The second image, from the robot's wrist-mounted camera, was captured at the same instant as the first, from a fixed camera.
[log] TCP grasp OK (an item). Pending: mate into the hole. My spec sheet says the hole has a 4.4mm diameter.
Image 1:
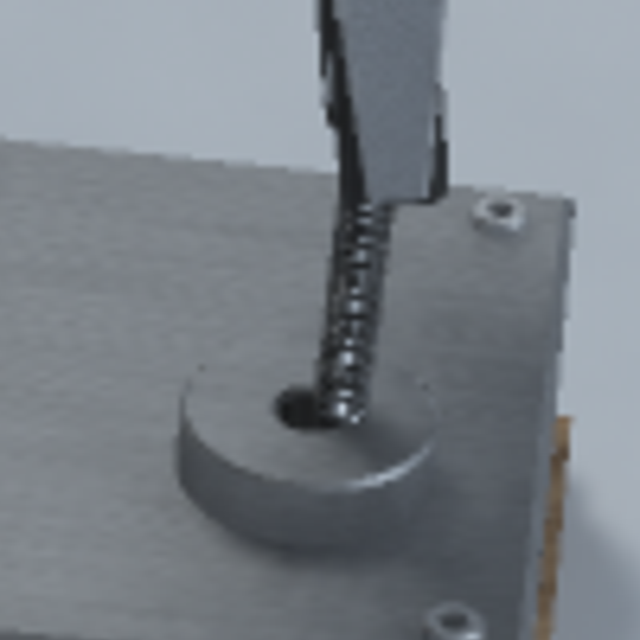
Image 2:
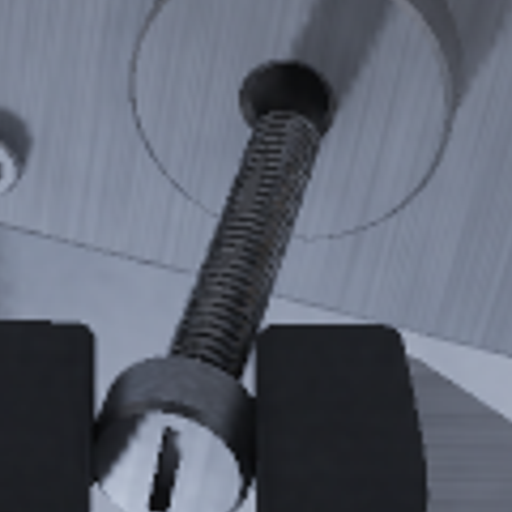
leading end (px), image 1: (340, 406)
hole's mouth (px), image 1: (310, 409)
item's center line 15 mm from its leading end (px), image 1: (363, 224)
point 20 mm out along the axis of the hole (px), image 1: (329, 164)
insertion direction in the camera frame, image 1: [-0.07, 0.92, 0.38]
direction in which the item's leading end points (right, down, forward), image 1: [-0.11, 0.92, 0.39]
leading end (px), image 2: (286, 139)
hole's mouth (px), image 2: (287, 103)
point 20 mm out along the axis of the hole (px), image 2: (213, 301)
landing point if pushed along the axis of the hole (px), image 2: (287, 137)
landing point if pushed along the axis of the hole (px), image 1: (340, 409)

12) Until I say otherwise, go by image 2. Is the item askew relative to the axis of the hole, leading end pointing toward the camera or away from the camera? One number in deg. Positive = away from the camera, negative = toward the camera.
-2.1

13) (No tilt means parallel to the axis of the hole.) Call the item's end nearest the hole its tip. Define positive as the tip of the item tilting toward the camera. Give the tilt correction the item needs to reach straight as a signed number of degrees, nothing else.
-2.1

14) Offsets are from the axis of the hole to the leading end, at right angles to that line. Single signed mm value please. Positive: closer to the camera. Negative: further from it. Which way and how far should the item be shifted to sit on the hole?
2.0

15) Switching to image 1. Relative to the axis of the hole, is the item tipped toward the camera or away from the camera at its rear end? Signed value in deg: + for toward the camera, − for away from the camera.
0.2
